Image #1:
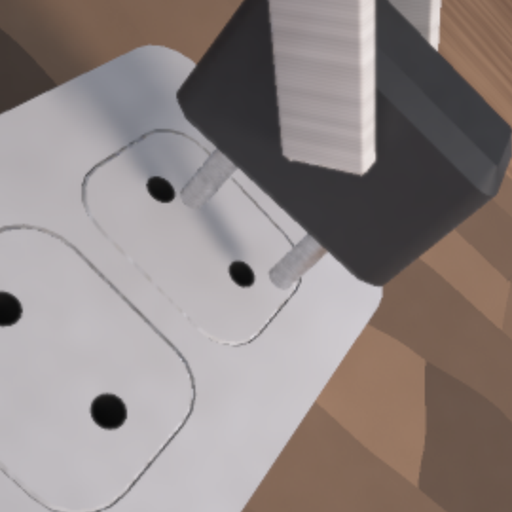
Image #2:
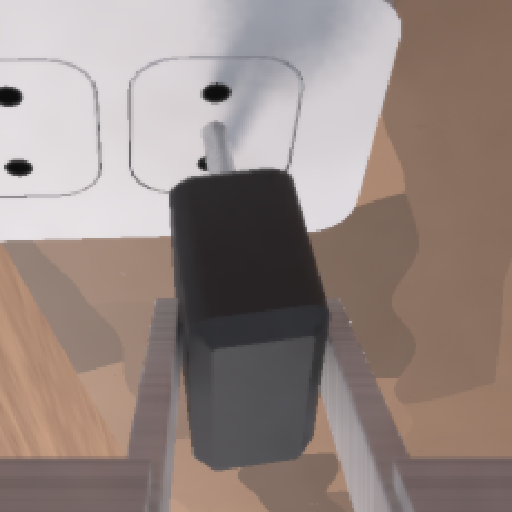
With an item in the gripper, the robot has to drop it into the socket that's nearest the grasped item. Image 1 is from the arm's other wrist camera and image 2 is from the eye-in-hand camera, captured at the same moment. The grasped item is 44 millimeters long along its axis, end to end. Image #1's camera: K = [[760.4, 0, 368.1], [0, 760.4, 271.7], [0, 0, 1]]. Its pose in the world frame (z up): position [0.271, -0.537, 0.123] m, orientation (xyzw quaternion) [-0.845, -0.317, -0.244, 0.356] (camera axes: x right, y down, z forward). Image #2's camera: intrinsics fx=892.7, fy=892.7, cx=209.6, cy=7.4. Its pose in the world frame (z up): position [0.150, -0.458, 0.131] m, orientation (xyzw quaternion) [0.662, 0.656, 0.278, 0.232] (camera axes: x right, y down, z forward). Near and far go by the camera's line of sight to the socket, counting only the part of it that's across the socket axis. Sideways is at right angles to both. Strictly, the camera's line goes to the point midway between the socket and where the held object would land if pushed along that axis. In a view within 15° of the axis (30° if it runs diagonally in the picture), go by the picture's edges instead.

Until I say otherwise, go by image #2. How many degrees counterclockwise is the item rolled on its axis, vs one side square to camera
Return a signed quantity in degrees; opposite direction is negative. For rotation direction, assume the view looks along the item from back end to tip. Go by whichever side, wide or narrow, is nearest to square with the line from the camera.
-7
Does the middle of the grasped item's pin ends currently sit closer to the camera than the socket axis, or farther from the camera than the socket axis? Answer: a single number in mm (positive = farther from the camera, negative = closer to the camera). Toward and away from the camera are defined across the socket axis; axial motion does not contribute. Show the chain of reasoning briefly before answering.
Image #2: tip at (213, 165), socket at (213, 129)
Image #1: tip at (235, 240), socket at (201, 232)
Let g be the gap along the axis, d the offset away from image #2's camera, and s the offset to the right in image #2
s ≈ -0.5 mm
In image #2 it looks 6.2 mm out along the axis: 0.77 g + 0.64 d = 6.2
In image #1 it looks 4.6 mm across the axis (down is positive): 1.0 d - 0.07 s = 4.6
Solving: g = 4.3 mm, d = 4.6 mm
Final answer: 4.6
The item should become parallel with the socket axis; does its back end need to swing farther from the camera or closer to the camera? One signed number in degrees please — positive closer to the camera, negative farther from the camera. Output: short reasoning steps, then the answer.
If it were straight, the item would be seen about 52° from end-on
It's seen about 50° from end-on
Its back end leans 52 - 50 = 2° closer to the camera, so its tip points farther from the camera
Final answer: -2
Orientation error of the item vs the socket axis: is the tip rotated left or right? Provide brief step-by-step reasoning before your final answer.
Tip at (213, 165)
30 mm back along its center line: (242, 318)
If it were straight, that would be at (227, 325)
The difference has a component of 16.2 px right
At about 6.64 px/mm, that's 16.2 / 6.64 = 2.4 mm
Its back end leans asin(2.4 / 30) = 5° that way, so its tip points left
Final answer: Left
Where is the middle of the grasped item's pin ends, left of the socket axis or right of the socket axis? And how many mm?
0.5 mm left
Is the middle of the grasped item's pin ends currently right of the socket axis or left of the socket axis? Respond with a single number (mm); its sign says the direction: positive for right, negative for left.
-0.5
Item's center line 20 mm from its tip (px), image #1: (306, 166)
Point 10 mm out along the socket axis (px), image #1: (233, 201)
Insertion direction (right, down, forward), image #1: [-0.64, 0.45, 0.63]
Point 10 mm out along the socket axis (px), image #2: (217, 175)
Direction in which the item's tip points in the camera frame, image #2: [-0.14, -0.63, 0.77]
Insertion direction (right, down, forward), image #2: [-0.06, -0.67, 0.74]
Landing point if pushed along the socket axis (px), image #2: (212, 146)
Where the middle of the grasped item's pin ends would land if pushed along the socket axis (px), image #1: (221, 252)
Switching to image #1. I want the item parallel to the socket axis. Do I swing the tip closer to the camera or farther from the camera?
Farther
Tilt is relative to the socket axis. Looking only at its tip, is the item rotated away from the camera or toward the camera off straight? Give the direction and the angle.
Toward the camera, 4°
